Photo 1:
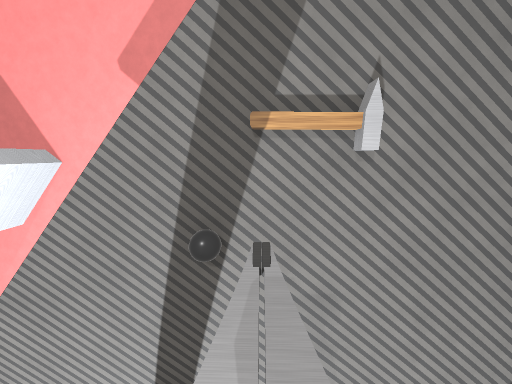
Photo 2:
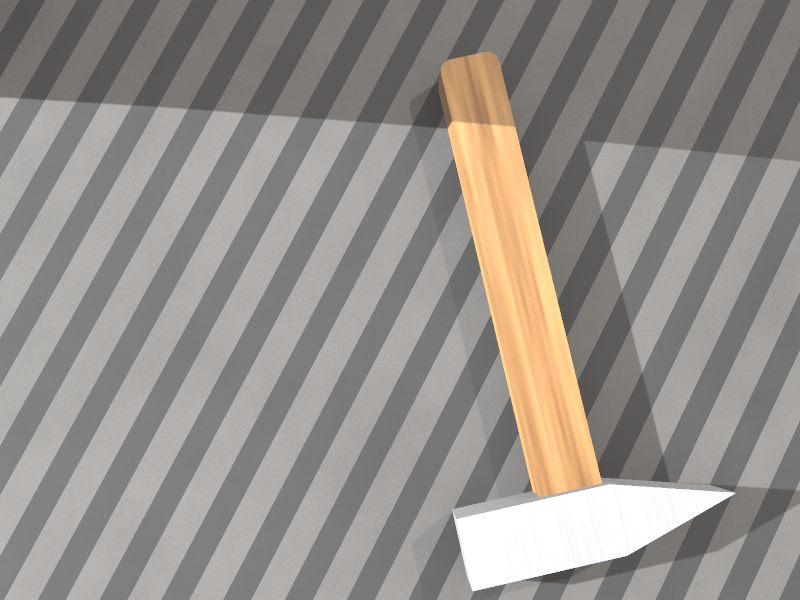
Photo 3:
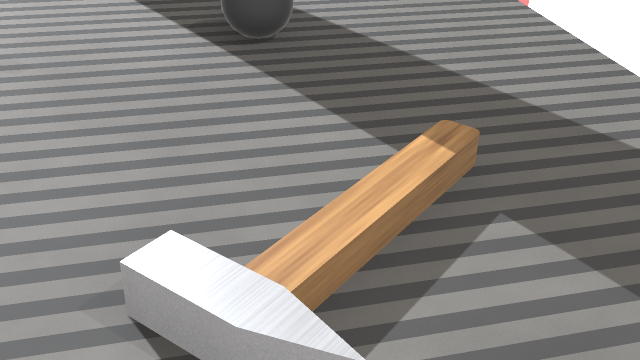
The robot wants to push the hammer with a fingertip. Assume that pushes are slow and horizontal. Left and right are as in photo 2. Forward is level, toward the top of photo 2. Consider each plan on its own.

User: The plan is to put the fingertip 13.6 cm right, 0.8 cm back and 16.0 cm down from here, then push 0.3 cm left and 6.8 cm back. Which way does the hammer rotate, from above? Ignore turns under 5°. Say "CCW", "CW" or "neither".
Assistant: CCW

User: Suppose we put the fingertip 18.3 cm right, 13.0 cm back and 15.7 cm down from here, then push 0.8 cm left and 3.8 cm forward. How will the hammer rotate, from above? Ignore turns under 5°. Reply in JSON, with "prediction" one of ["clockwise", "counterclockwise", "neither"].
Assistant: {"prediction": "counterclockwise"}

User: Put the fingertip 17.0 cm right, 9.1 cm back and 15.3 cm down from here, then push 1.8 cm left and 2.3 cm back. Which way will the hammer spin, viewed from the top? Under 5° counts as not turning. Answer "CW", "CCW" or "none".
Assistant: CW

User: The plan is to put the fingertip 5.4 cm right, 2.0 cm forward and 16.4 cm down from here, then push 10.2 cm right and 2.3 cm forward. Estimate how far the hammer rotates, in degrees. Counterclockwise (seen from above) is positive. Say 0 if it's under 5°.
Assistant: -25

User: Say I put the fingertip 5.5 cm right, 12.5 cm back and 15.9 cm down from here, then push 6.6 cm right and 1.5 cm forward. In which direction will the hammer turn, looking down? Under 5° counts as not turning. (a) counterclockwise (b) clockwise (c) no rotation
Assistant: c

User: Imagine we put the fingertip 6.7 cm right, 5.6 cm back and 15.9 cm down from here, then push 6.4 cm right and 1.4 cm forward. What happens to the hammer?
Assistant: It slides, and turns clockwise by about 20° (seen from above).

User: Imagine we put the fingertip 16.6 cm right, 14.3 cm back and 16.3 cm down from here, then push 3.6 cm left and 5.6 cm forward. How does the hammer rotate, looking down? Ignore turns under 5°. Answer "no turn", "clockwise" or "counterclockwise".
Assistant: counterclockwise

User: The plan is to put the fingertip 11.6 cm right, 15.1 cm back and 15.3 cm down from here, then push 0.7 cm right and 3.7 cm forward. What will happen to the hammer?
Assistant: It slides, and turns clockwise by about 20° (seen from above).

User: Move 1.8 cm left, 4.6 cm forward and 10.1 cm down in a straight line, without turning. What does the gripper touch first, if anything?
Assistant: Nothing

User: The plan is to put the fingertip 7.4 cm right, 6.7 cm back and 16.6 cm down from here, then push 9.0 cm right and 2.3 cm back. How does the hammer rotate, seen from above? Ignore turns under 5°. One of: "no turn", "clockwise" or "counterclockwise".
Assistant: clockwise
